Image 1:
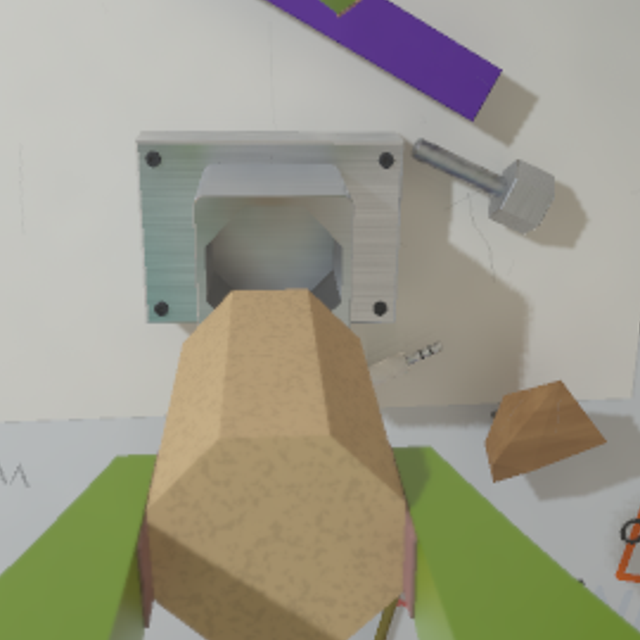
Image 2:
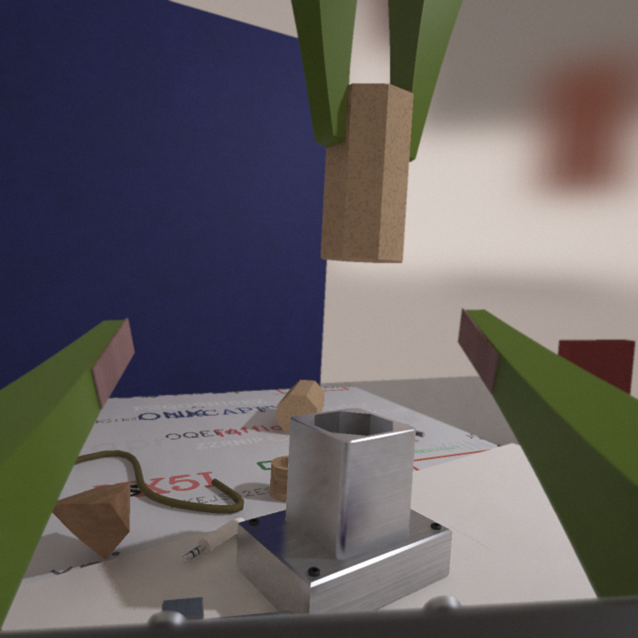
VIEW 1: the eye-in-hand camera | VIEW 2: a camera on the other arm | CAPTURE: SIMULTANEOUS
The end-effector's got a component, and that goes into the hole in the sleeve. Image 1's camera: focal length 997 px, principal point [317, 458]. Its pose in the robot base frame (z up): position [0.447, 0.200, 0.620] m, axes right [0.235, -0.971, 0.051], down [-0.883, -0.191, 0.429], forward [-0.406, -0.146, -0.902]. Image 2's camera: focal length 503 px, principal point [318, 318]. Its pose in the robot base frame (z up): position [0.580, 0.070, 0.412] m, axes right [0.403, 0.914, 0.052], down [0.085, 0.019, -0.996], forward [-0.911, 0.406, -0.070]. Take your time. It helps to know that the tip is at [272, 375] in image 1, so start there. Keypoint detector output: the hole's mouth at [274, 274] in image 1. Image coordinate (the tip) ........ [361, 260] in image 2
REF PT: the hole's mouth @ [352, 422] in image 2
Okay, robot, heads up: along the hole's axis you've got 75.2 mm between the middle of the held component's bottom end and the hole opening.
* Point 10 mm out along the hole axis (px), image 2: [353, 401]
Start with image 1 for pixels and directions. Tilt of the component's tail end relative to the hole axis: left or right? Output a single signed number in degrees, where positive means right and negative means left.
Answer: 0.0
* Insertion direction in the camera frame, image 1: [-0.05, -0.43, 0.90]
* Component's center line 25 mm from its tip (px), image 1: [274, 423]
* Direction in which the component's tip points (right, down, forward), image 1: [-0.05, -0.43, 0.90]
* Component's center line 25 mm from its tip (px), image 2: [365, 205]
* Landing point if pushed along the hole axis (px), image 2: [352, 421]
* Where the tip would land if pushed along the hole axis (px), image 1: [269, 279]
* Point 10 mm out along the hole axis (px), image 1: [274, 284]
